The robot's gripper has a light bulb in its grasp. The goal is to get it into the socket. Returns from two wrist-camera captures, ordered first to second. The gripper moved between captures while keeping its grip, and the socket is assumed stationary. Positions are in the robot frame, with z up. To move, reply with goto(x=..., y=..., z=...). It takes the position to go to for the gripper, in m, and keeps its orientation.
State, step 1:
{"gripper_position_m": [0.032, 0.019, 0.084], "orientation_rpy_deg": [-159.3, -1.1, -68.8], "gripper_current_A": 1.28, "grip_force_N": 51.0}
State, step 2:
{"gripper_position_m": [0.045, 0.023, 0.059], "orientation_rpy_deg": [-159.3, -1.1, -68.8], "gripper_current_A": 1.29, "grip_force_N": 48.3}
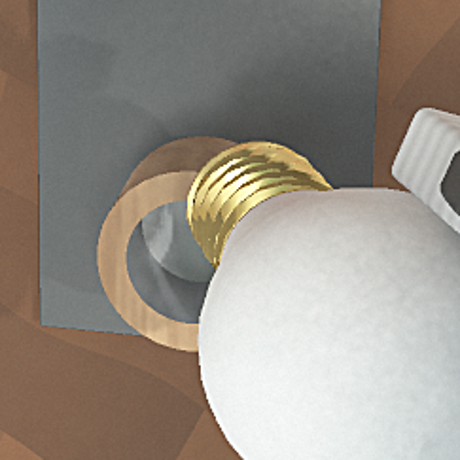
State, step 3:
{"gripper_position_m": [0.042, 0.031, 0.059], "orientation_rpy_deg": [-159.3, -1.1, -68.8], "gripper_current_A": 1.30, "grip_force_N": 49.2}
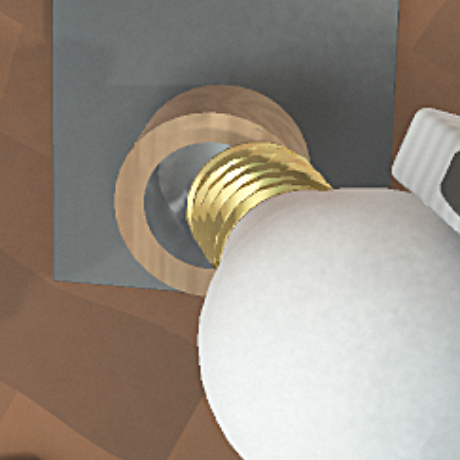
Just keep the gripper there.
goto(x=0.042, y=0.031, z=0.059)
